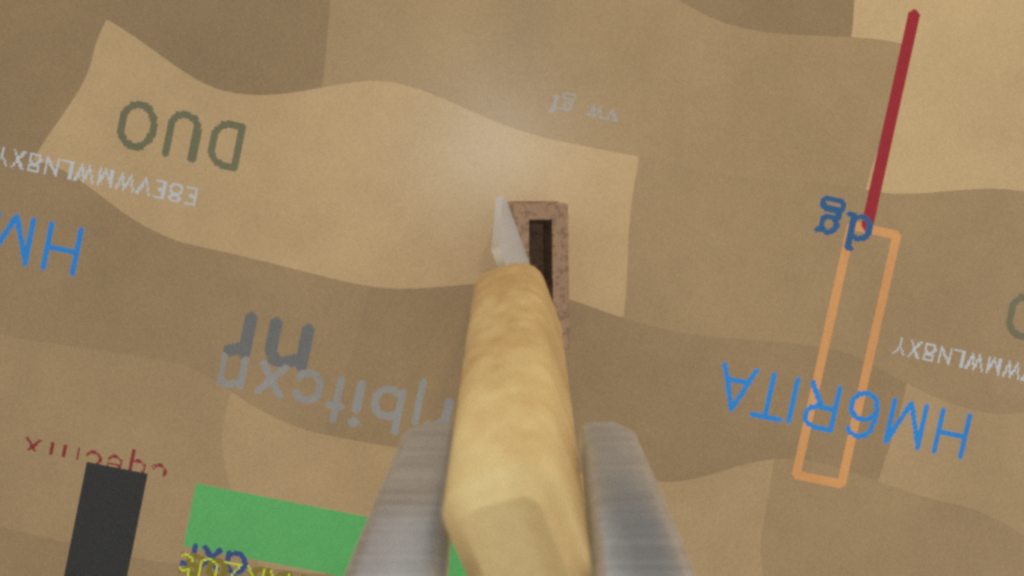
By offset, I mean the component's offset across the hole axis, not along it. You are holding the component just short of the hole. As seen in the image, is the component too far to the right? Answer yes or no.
No
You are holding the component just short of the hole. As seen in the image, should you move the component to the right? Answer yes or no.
Yes
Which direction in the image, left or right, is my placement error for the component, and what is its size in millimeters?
Left, 6 mm
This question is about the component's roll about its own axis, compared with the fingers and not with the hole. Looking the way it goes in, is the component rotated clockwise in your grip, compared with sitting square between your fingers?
No
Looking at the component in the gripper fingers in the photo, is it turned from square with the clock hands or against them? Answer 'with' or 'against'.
against
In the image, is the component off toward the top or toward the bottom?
Top
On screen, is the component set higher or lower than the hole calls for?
higher
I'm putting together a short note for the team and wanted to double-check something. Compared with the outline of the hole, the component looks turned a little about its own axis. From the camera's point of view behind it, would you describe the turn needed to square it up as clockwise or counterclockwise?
Clockwise
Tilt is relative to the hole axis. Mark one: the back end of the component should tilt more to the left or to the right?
right
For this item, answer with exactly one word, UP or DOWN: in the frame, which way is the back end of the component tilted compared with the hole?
DOWN
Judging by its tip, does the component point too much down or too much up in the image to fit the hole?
up
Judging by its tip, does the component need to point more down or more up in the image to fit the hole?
down
